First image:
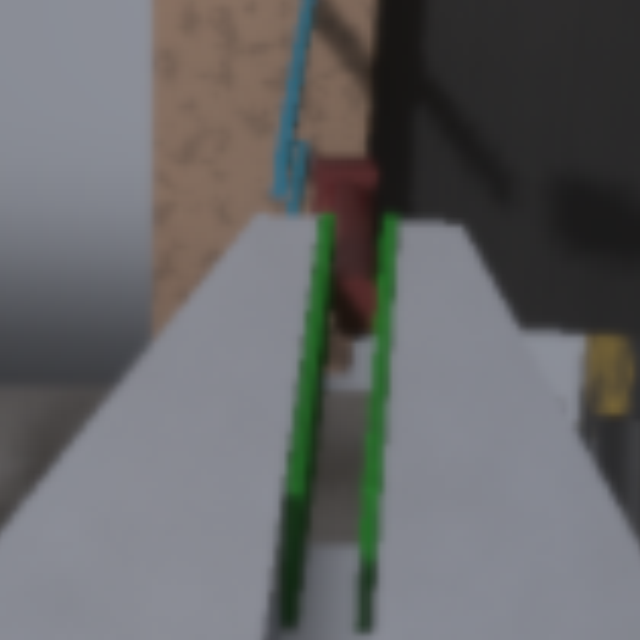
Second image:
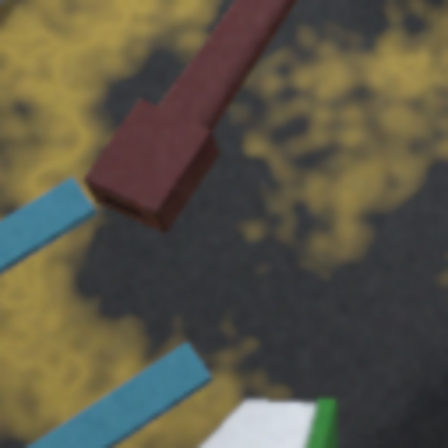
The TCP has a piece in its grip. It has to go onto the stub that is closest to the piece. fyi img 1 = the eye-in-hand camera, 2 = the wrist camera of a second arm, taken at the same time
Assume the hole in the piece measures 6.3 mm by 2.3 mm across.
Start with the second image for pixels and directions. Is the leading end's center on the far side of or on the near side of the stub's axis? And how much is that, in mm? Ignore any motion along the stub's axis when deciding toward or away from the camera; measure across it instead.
7.2 mm to the far side
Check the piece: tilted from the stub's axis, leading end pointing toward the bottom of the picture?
yes
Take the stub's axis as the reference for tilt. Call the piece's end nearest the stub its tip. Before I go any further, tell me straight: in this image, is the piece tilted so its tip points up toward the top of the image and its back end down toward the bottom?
No
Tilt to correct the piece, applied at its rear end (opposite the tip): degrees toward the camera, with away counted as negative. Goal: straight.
17°
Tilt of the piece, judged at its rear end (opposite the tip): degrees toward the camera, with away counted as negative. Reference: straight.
-17°
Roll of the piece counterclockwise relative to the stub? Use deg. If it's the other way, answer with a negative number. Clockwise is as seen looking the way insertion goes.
+1
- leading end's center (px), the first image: [341, 198]
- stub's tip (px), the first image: [279, 180]
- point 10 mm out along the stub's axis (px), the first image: [272, 225]
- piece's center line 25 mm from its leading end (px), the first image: [345, 226]
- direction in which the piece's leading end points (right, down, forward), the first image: [-0.14, 0.02, 0.99]
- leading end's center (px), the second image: [124, 207]
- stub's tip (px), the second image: [85, 195]
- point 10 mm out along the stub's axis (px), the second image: [152, 153]
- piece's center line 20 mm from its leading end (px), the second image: [203, 92]
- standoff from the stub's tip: 3.1 mm
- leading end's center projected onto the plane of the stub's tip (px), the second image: [104, 220]
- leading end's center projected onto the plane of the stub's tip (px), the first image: [343, 185]
